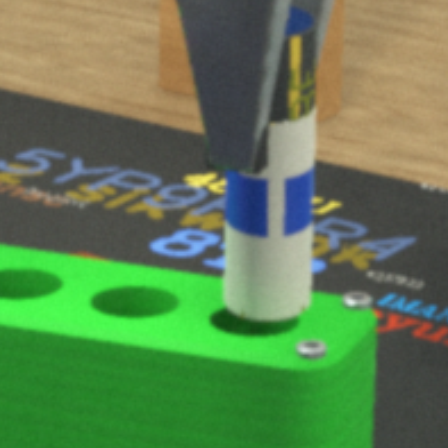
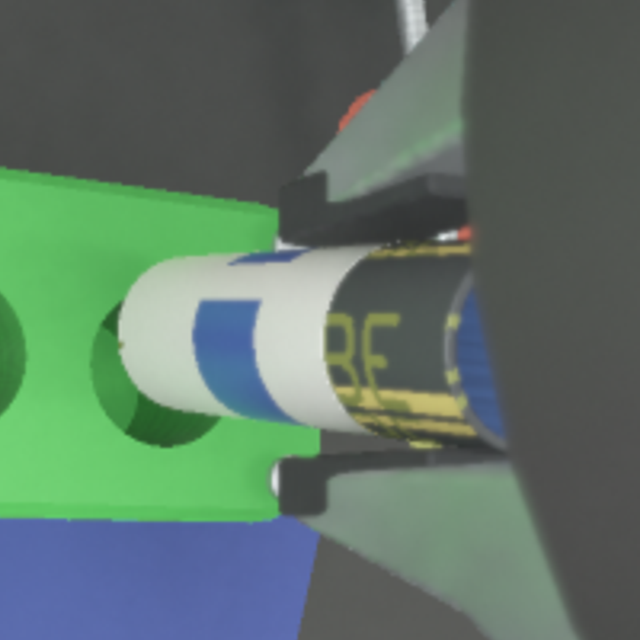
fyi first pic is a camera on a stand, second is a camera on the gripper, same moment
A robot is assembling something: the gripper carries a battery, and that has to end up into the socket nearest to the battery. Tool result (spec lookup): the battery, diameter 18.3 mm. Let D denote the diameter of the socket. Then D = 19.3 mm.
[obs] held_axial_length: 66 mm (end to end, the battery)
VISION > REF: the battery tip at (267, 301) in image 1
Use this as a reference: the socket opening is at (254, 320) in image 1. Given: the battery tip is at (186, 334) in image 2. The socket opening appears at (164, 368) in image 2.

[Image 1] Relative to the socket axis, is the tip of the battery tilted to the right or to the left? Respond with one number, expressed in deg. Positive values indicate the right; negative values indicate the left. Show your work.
Tip at (267, 301)
30 mm back along its center line: (269, 174)
If it were straight, that would be at (271, 167)
The difference has a component of 1.2 px to the left
At about 4.8 px/mm, that's 1.2 / 4.8 = 0.2 mm
Its back end leans asin(0.2 / 30) = 0° that way
So: 0

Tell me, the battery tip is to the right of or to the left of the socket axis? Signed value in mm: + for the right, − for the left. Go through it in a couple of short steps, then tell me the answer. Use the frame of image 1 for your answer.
Tip at (267, 301), socket at (254, 320)
Gap along the axis ≈ 3.1 mm
Pushed straight in, it lands at (267, 314)
Its miss has a component of 12.6 px to the right
Scale that way ≈ 4.72 px/mm
Offset = 12.6 / 4.72 = 2.7 mm
So: +2.7

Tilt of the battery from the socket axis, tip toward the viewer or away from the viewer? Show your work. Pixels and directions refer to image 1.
Tip at (267, 301)
30 mm back along its center line: (269, 174)
If it were straight, that would be at (271, 167)
The difference has a component of 5.6 px toward the viewer
At about 1.54 px/mm, that's 5.6 / 1.54 = 3.6 mm
Its back end leans asin(3.6 / 30) = 7° that way, so its tip points away from the viewer
So: away

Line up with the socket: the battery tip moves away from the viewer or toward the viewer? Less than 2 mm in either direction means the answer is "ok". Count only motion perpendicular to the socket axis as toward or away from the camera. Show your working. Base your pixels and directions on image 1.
Image 1: tip at (267, 301), socket at (254, 320)
Image 2: tip at (186, 334), socket at (164, 368)
Let g be the gap along the axis, d the offset away from image 1's camera, and s the offset to the right in image 1
s ≈ 2.7 mm
In image 1 it looks 4.1 mm out along the axis: 0.93 g + 0.37 d = 4.1
In image 2 it looks -3.5 mm across the axis (down is positive): -1.0 d - 0.09 s = -3.5
Solving: g = 3.1 mm, d = 3.3 mm
So: toward

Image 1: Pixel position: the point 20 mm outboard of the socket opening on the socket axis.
(256, 231)

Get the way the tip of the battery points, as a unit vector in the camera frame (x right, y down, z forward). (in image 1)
[-0.08, 0.91, 0.41]

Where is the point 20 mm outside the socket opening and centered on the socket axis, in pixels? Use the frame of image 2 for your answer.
(238, 352)

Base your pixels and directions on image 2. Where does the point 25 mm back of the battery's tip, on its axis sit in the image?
(291, 337)

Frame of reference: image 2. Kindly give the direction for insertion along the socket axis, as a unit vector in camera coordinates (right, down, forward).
[-0.47, 0.00, 0.88]

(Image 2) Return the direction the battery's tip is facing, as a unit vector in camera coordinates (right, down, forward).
[-0.50, -0.12, 0.86]

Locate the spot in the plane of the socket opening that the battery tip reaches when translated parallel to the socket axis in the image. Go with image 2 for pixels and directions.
(176, 336)
